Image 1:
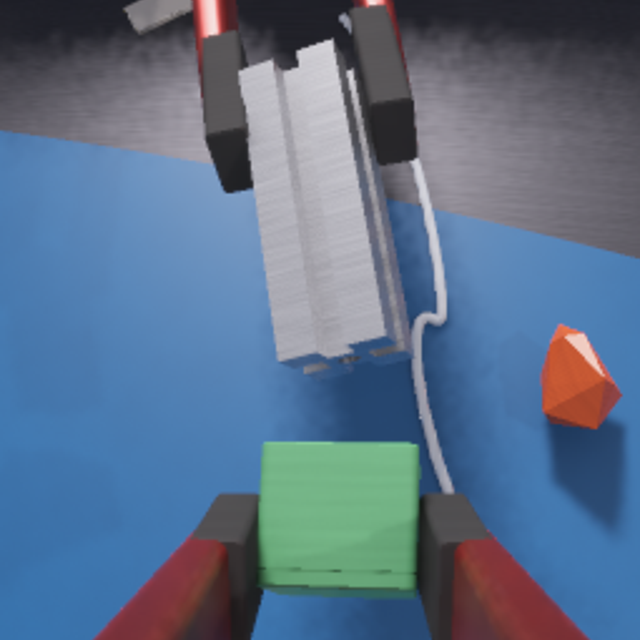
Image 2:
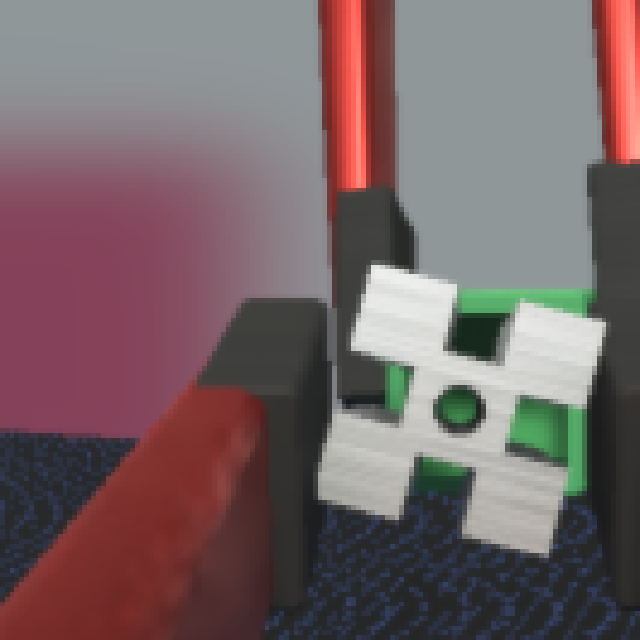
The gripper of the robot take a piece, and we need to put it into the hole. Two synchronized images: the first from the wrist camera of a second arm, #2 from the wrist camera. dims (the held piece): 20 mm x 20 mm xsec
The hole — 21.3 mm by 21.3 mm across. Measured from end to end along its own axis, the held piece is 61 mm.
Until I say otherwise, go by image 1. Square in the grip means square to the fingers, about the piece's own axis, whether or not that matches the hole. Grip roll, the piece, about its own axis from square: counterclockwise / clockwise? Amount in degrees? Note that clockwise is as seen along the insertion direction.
14.4° clockwise

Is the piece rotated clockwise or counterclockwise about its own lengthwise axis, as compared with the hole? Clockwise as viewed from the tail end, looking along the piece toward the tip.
clockwise

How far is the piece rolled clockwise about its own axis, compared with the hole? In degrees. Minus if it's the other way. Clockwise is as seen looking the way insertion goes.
14.4

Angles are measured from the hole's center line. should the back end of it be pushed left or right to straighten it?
right

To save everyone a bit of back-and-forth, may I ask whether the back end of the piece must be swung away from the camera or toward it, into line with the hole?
Away

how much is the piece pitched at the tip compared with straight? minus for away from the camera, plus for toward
-3.8°
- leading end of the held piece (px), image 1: (349, 359)
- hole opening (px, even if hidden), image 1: (345, 458)
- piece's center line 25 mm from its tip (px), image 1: (328, 234)
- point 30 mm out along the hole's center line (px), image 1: (351, 301)
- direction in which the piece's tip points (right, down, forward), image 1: [0.15, 0.97, -0.19]
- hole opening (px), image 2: (485, 394)
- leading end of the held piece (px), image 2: (459, 404)
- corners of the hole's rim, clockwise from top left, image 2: (403, 312), (566, 311), (568, 476), (405, 475)
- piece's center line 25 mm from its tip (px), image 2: (459, 406)
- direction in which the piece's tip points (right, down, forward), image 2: [-0.04, 0.13, 0.99]
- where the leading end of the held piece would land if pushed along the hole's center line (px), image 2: (485, 391)
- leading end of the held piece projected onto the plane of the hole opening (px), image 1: (345, 458)
